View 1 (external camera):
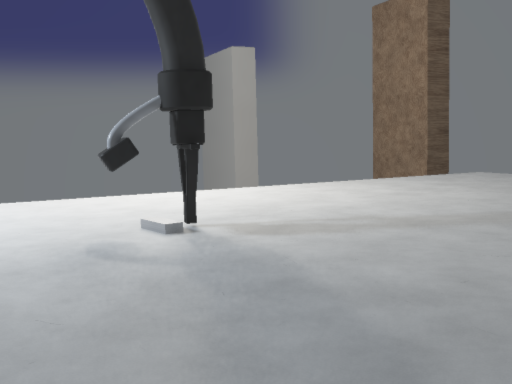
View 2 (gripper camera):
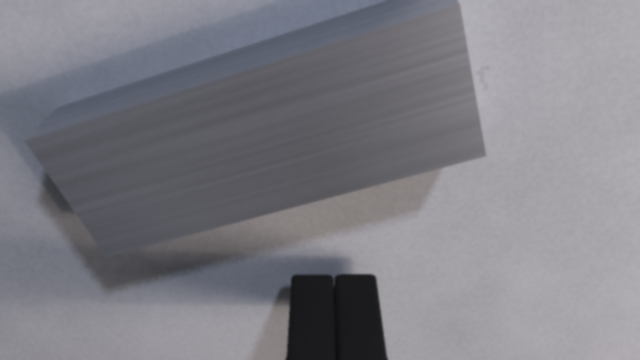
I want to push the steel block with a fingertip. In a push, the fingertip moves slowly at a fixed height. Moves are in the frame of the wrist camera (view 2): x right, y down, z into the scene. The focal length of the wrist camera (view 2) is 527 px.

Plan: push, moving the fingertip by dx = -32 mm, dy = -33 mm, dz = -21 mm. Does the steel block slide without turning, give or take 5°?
No

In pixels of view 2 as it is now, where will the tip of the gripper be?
(133, 121)
